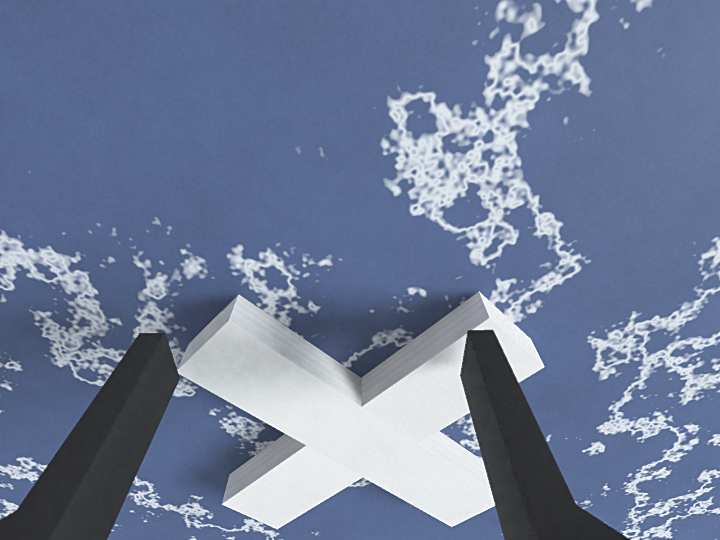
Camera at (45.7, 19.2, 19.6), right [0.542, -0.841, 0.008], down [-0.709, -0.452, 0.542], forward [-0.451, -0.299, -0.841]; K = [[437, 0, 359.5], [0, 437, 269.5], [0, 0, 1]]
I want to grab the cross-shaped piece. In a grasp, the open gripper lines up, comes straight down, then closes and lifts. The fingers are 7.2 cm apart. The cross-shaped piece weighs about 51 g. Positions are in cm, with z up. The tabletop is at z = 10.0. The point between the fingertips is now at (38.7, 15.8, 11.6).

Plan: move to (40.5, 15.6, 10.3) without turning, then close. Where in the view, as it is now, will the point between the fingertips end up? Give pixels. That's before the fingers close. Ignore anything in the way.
(361, 281)

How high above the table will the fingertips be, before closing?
0.3 cm

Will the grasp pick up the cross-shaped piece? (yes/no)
no
